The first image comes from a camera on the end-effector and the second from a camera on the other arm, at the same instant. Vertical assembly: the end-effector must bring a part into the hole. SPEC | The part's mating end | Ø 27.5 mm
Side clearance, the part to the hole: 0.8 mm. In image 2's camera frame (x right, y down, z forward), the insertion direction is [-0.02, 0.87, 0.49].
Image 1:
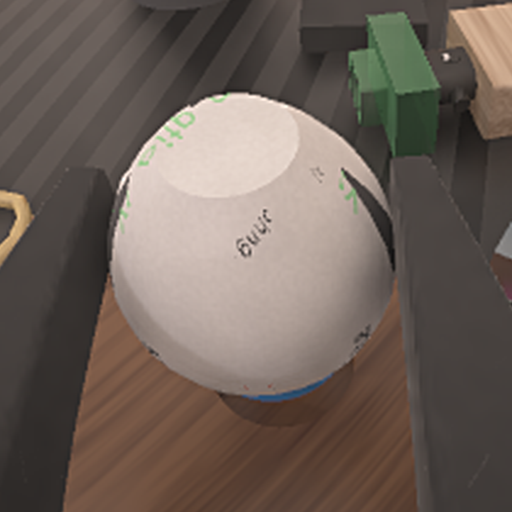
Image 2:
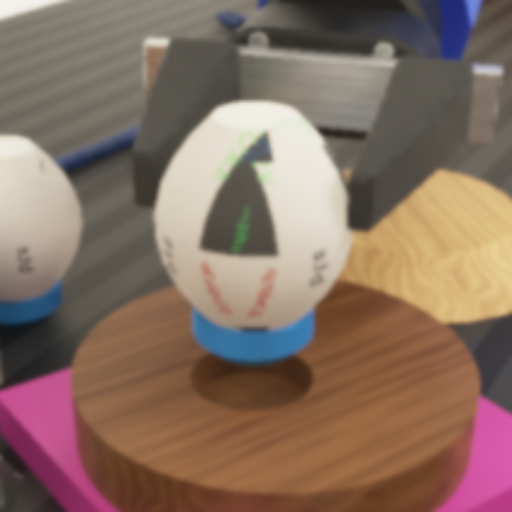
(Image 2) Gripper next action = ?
It's lined up and straight, so guide it straight in.
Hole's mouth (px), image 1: (281, 361)
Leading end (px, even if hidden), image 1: (276, 344)
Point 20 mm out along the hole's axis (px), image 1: (269, 314)
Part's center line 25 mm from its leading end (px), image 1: (258, 277)
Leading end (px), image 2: (252, 347)
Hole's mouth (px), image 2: (251, 376)
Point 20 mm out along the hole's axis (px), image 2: (252, 301)
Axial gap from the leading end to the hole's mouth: 8 mm
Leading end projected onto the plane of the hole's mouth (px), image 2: (252, 376)
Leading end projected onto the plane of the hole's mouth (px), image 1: (281, 361)
